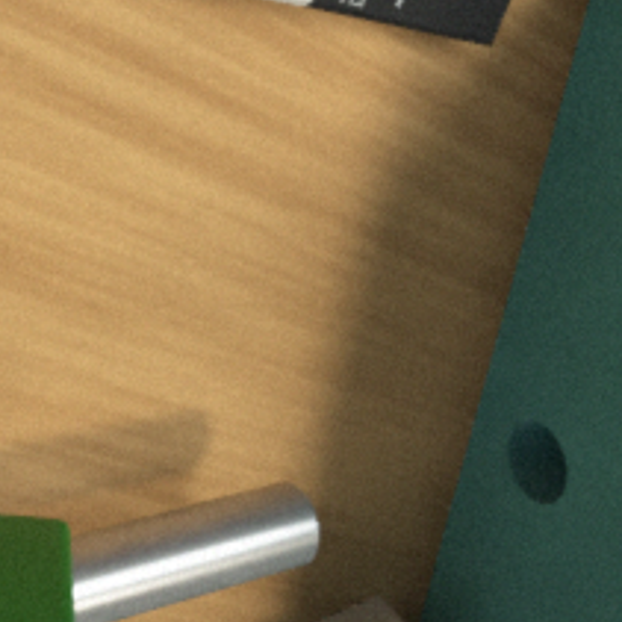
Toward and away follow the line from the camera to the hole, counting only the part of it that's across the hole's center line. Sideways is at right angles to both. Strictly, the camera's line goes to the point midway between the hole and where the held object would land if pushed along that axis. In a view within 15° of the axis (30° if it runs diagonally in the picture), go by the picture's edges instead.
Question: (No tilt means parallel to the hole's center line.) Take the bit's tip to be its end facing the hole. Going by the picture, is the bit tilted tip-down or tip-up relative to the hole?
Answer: tip-up
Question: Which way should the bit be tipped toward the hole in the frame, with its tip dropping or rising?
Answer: dropping
